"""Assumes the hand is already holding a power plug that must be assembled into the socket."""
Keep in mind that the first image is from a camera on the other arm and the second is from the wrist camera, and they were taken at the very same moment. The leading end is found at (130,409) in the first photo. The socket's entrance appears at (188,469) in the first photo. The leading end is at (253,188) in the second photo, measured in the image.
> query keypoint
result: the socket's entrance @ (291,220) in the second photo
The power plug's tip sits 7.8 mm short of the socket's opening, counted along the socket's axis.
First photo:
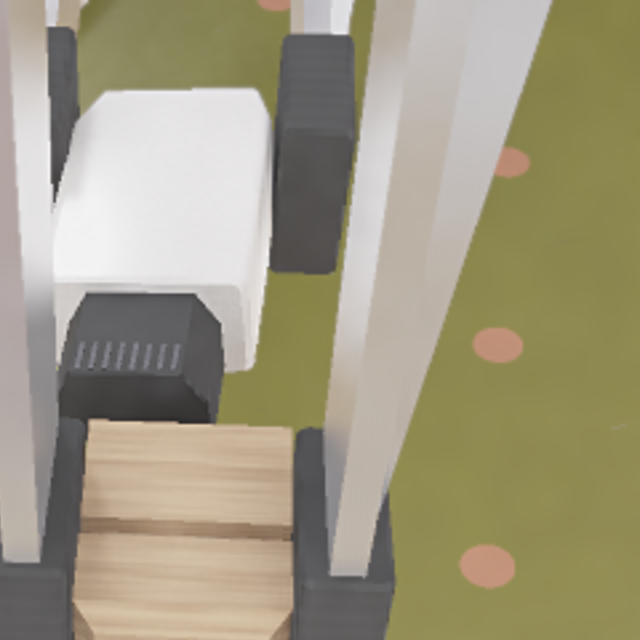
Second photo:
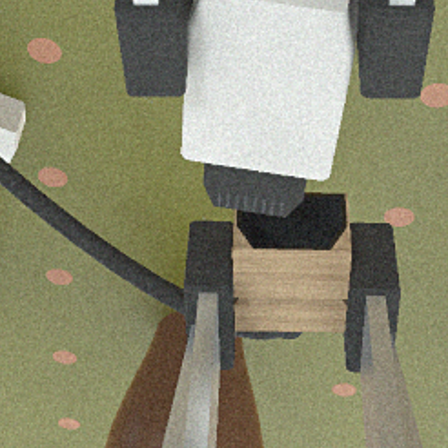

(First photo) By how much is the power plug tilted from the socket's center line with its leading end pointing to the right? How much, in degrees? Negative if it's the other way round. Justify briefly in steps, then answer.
Leading end at (130,409)
30 mm back along its center line: (168,208)
If it were straight, that would be at (145,217)
The difference has a component of 23.0 px to the right
At about 9.04 px/mm, that's 23.0 / 9.04 = 2.5 mm
Its back end leans asin(2.5 / 30) = 5° that way, so its leading end points to the left
Answer: -5
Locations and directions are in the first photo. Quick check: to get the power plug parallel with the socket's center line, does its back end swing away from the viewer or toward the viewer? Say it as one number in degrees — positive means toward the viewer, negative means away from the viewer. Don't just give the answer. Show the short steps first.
Leading end at (130,409)
30 mm back along its center line: (168,208)
If it were straight, that would be at (145,217)
The difference has a component of 11.0 px toward the viewer
At about 7.55 px/mm, that's 11.0 / 7.55 = 1.5 mm
Its back end leans asin(1.5 / 30) = 3° that way, so its leading end points away from the viewer
Answer: -3
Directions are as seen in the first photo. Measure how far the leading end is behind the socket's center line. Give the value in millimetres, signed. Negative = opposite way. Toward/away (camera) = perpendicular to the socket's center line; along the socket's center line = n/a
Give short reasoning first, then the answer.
The first photo: leading end at (130,409), socket at (188,469)
The second photo: leading end at (253,188), socket at (291,220)
Let g be the gap along the axis, d the offset away from the first photo's camera, and s the offset to the right in the first photo
s ≈ -6.1 mm
In the first photo it looks 5.7 mm out along the axis: 0.72 g - 0.69 d - 0.02 s = 5.7
In the second photo it looks 4.9 mm out along the axis: 0.65 g + 0.76 d + 0.04 s = 4.9
Solving: g = 7.8 mm, d = 0.1 mm
Answer: 0.1
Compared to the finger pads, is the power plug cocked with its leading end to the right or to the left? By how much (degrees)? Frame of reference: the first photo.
left, 5°
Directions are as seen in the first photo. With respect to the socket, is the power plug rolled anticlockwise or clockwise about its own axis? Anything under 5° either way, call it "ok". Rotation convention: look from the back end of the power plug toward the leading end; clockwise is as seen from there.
clockwise
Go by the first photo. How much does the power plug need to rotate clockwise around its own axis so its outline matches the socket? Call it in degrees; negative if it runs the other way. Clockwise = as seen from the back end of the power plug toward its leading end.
-7
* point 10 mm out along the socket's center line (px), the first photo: (191,396)
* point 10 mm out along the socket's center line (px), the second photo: (292,179)
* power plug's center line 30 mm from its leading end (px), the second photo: (270,50)
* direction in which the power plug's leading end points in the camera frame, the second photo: [-0.05, 0.68, 0.73]
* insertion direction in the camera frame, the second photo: [0.03, 0.72, 0.69]
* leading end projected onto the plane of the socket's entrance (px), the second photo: (254,220)
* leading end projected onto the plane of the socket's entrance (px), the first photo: (125,466)
